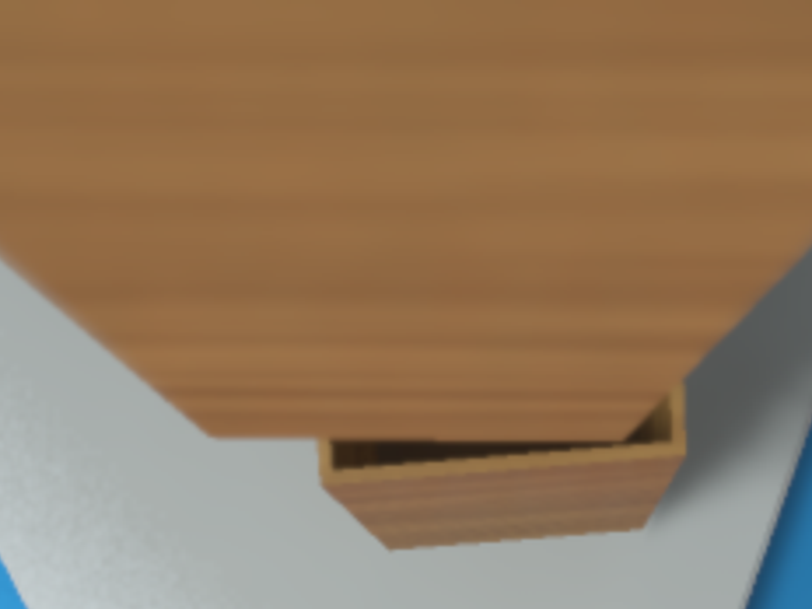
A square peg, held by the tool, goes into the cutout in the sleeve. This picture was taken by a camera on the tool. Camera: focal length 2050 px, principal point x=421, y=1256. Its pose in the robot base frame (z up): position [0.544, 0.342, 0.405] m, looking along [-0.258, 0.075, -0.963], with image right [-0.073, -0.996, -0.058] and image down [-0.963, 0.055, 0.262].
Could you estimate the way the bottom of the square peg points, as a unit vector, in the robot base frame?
[0.03, 0.05, -1.00]

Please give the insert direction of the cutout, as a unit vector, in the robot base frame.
[0.00, 0.00, -1.00]

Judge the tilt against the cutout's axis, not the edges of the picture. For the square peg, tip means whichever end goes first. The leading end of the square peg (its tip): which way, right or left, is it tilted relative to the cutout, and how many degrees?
Left, 2.9°

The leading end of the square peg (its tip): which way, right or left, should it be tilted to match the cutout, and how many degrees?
Right, 2.9°

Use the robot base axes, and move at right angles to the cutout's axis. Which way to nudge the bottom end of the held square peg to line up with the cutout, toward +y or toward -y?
-y

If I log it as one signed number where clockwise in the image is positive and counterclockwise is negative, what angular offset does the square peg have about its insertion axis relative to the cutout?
4.7°

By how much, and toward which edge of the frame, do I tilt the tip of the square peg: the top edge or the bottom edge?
1.7° toward the bottom edge

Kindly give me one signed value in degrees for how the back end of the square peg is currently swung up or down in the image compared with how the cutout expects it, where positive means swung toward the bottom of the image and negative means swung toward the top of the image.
+1.7°

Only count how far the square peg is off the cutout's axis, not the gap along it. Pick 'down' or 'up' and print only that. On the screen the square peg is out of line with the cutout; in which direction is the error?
down

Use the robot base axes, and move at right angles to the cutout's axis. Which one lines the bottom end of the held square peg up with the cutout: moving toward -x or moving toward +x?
+x

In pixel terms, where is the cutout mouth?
x=490, y=271

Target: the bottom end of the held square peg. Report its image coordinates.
x=417, y=215

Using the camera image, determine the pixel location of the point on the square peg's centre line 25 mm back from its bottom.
x=414, y=146

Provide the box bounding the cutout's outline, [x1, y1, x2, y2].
[302, 59, 672, 470]

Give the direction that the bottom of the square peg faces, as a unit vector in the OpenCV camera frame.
[0.01, -0.29, 0.96]

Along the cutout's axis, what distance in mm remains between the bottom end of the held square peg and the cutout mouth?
Unclear from nearly end-on: probably 30 to 53 mm. A look from the side would settle it.

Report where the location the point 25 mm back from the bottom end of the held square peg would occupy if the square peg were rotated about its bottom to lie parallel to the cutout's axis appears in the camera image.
x=396, y=135

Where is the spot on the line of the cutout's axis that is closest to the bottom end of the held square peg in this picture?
x=477, y=174

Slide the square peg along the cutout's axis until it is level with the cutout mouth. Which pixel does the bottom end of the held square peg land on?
x=440, y=303
